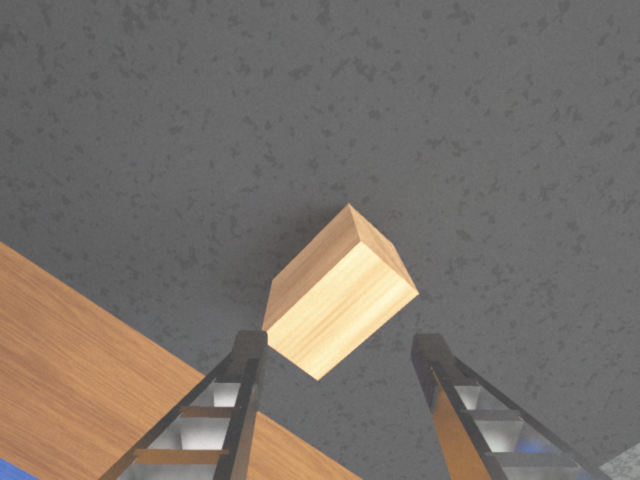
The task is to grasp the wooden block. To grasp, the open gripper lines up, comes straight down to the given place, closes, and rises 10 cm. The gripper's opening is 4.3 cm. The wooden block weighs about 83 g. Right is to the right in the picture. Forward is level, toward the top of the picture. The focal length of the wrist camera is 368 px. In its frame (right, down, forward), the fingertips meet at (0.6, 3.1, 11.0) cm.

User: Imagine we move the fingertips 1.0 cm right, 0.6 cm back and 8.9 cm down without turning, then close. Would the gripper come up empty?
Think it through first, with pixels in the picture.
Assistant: Open fingertips: (307, 246) and (387, 248)
Their height above the table: 2.0 cm
Way in: a finger hits the wooden block at (405, 280).
Answer: Yes.

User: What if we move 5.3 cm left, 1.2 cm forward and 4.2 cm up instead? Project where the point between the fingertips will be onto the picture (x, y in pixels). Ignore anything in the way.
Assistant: (62, 437)

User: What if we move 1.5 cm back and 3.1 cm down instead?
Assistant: (334, 326)

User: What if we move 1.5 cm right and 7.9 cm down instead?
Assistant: (360, 244)
